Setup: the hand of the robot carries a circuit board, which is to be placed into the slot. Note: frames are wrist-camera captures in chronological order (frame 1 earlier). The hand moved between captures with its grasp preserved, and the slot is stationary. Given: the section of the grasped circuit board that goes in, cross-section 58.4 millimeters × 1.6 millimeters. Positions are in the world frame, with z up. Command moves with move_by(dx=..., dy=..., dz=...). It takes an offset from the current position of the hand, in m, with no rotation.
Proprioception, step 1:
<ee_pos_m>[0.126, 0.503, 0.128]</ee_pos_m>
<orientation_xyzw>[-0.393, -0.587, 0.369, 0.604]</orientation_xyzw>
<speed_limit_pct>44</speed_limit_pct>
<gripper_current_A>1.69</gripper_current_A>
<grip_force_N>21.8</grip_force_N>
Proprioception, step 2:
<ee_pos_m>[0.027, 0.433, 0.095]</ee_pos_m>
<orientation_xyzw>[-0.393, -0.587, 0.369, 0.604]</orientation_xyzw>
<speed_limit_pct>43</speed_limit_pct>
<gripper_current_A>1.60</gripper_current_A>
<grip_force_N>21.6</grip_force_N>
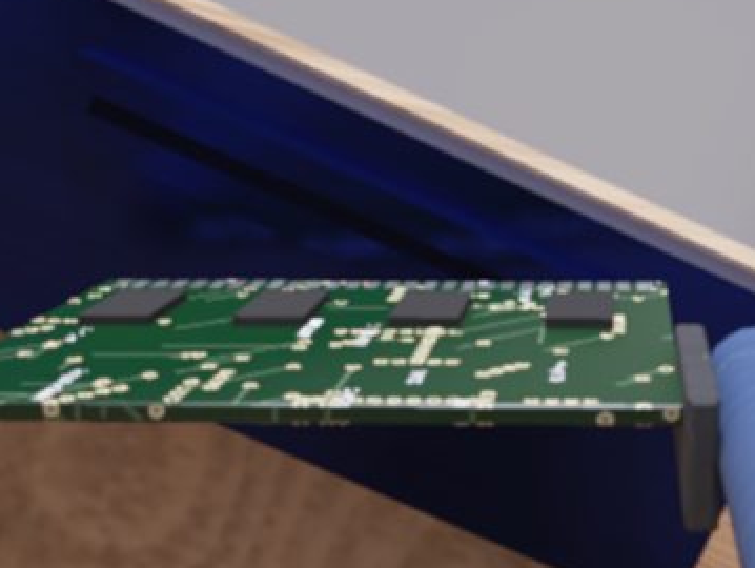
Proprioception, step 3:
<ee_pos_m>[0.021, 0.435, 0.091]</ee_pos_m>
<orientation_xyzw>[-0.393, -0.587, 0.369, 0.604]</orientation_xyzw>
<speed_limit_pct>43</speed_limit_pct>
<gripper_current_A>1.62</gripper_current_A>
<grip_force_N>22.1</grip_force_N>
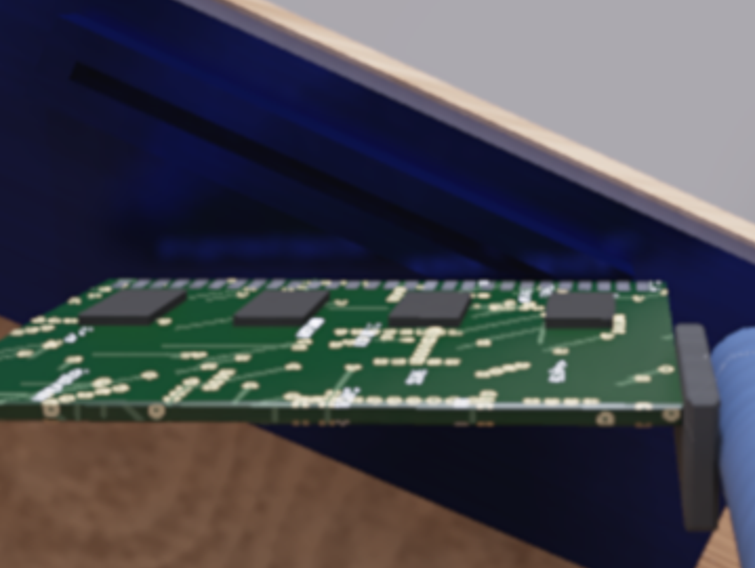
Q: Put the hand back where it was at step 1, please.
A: move_by(dx=0.105, dy=0.068, dz=0.037)
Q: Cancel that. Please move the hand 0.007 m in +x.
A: move_by(dx=0.007, dy=0.000, dz=0.000)
